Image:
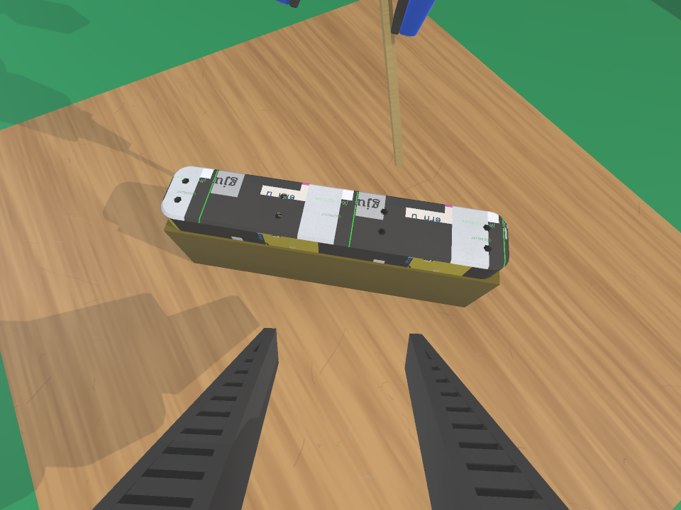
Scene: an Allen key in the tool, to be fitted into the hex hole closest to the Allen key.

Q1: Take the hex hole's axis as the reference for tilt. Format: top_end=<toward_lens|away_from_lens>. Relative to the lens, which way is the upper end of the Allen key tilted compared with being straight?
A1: top_end=away_from_lens
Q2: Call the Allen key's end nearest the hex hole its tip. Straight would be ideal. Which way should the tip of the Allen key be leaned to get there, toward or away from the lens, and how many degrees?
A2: Away from the lens, 9°
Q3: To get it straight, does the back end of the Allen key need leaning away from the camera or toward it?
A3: Toward the camera
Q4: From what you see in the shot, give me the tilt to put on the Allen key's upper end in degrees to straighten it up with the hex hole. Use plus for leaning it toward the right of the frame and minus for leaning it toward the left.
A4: 19°
